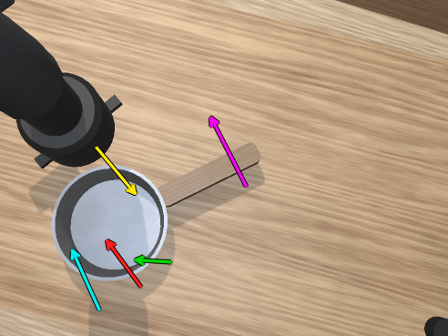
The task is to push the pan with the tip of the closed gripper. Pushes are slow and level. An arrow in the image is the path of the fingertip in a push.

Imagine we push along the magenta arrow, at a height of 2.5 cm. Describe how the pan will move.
It slides, and turns counterclockwise by about 25° (seen from above).
